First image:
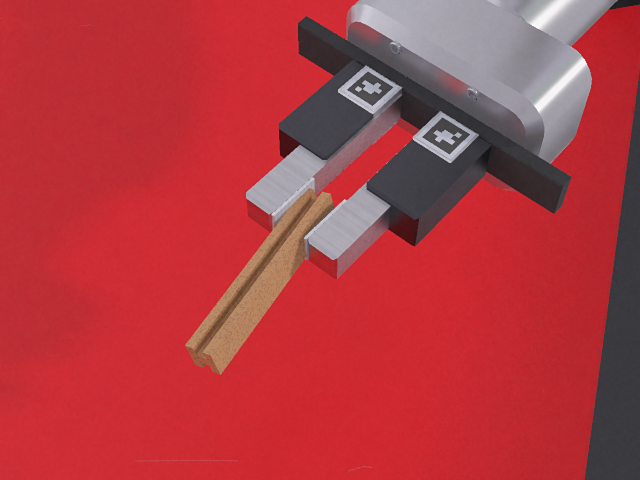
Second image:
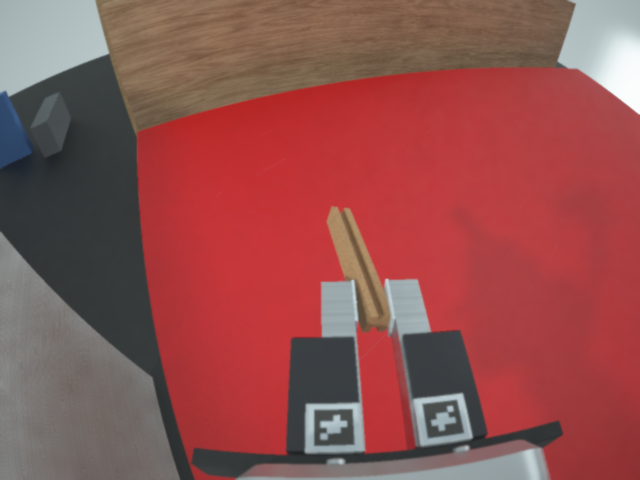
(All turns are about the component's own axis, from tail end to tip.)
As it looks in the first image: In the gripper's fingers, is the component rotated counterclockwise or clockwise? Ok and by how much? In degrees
15.8° counterclockwise
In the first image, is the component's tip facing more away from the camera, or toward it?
Toward
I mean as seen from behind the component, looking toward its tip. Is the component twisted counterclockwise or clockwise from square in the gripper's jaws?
Clockwise
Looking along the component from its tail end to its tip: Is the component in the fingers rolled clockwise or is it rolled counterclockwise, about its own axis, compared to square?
Clockwise
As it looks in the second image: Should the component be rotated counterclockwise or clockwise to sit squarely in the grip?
Counterclockwise
